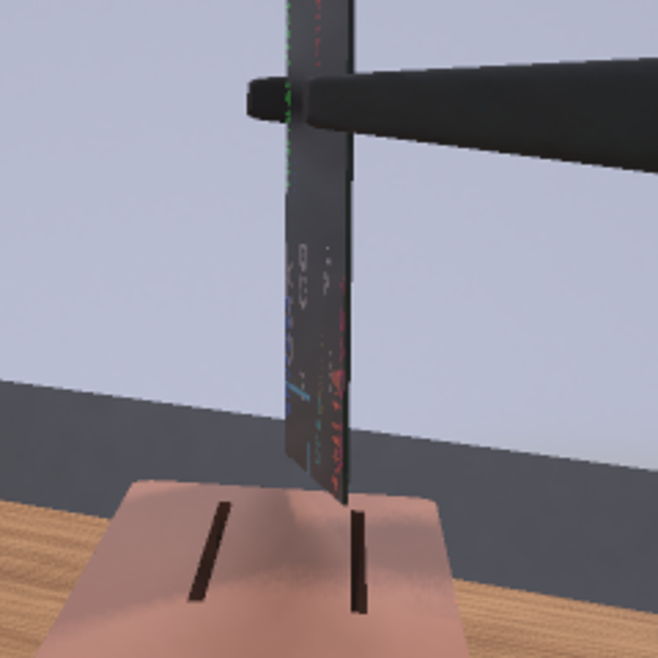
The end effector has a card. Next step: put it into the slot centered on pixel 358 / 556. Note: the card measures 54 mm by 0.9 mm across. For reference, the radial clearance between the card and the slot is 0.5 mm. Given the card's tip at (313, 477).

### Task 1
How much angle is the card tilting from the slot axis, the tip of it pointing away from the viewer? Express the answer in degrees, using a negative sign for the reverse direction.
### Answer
-3
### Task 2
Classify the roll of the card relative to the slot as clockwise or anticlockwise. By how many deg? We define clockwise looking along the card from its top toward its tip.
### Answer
Anticlockwise, 10°
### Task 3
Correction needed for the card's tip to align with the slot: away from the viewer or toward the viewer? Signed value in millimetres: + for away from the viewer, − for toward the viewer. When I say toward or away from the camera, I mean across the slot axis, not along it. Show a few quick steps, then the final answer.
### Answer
Tip at (313, 477), slot at (358, 556)
Gap along the axis ≈ 3.8 mm
Pushed straight in, it lands at (311, 502)
Its miss has a component of 50.4 px away from the viewer
Scale that way ≈ 1.62 px/mm
Offset = 50.4 / 1.62 = 31.1 mm
So: -31.1
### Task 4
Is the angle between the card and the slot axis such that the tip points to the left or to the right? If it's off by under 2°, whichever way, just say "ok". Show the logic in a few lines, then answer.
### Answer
Tip at (313, 477)
50 mm back along its center line: (316, 122)
If it were straight, that would be at (340, 122)
The difference has a component of 24.0 px to the left
At about 7.15 px/mm, that's 24.0 / 7.15 = 3.4 mm
Its top leans asin(3.4 / 50) = 4° that way, so its tip points to the right
So: Right
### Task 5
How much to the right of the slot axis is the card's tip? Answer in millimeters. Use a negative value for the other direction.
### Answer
-7.1
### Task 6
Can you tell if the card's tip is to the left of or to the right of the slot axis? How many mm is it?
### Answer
Left, 7.1 mm
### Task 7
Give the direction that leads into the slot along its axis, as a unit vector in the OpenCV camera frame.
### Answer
[-0.05, 0.94, 0.35]
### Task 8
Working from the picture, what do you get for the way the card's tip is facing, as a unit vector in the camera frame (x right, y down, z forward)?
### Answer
[0.01, 0.96, 0.29]
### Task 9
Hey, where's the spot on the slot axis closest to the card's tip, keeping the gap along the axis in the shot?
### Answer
(360, 528)
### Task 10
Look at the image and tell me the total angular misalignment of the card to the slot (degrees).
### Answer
5°
